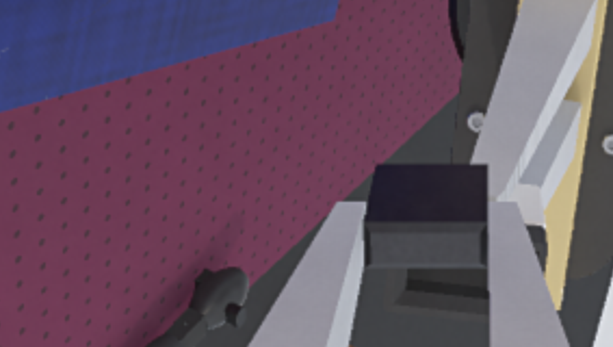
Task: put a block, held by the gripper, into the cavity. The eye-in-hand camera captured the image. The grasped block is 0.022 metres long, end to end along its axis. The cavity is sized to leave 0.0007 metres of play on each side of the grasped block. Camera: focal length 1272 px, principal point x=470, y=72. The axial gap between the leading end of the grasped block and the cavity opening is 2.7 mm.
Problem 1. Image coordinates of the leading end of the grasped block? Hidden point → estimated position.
x=432, y=181

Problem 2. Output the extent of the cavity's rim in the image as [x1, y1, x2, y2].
[404, 247, 526, 308]

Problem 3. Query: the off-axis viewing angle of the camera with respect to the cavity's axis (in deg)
25 deg

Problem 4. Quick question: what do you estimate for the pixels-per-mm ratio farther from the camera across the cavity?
6.5

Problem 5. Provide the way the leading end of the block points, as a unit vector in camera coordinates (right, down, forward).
[0.01, -0.29, 0.96]

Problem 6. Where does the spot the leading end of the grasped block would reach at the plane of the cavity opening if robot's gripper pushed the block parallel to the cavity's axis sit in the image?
x=433, y=174

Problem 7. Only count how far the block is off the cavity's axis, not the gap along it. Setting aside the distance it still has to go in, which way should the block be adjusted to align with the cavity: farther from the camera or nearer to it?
Farther

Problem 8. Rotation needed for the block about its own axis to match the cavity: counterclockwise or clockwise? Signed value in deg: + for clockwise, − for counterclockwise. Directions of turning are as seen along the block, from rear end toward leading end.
7

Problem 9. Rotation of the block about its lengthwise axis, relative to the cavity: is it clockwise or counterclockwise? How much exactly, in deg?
counterclockwise, 7 deg

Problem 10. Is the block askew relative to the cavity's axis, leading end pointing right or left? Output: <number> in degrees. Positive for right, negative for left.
0

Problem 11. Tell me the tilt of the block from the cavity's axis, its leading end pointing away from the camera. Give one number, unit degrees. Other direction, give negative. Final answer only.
-1

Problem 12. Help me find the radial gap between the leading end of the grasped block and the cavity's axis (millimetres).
16 mm
